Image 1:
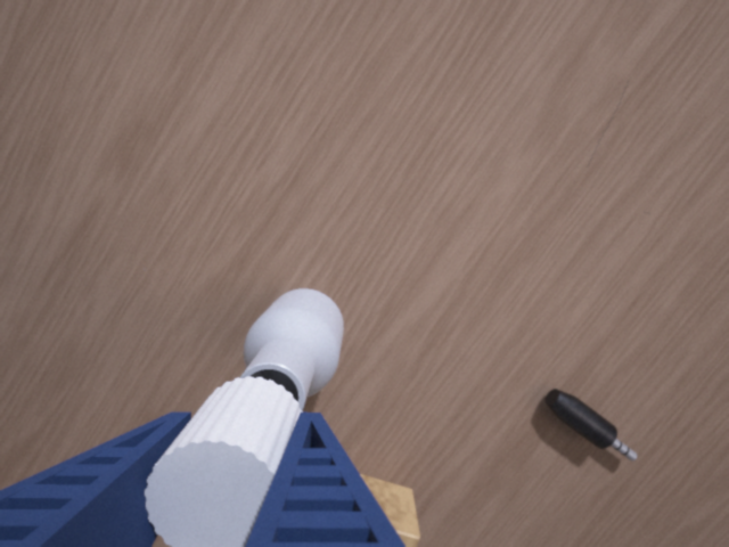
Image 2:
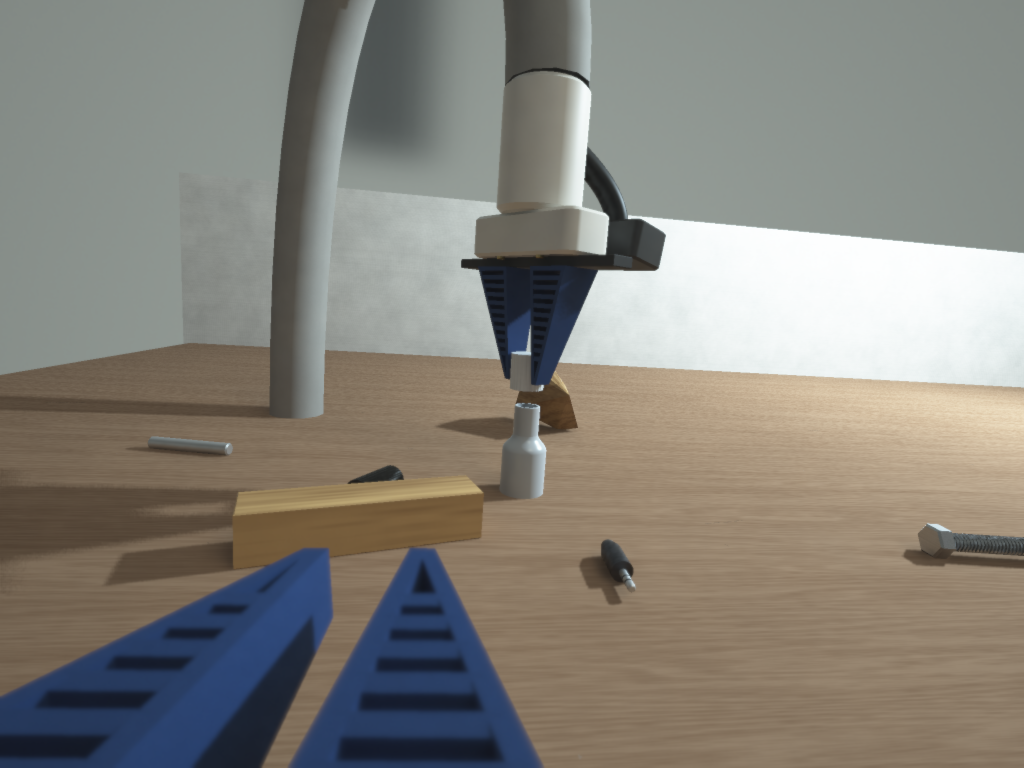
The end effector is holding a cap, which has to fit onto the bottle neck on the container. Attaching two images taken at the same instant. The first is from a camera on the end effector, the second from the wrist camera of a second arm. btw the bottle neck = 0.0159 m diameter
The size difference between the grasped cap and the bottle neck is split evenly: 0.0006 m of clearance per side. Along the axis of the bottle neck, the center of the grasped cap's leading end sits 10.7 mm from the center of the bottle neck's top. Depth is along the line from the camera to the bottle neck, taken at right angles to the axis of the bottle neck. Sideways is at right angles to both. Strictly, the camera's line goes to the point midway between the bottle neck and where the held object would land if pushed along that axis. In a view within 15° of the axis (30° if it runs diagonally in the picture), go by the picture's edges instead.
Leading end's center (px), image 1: (253, 425)
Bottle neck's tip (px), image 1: (269, 396)
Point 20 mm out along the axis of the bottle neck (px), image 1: (244, 446)
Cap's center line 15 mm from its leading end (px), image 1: (229, 473)
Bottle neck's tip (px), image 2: (527, 405)
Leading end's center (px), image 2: (526, 388)
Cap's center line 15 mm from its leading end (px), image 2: (527, 364)
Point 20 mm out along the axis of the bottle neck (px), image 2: (529, 374)
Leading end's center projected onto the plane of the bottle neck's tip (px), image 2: (525, 405)
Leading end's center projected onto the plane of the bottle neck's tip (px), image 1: (265, 400)
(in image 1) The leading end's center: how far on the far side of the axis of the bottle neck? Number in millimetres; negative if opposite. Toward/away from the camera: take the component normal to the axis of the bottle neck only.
1.4
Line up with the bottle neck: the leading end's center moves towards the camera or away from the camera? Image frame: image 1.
Towards
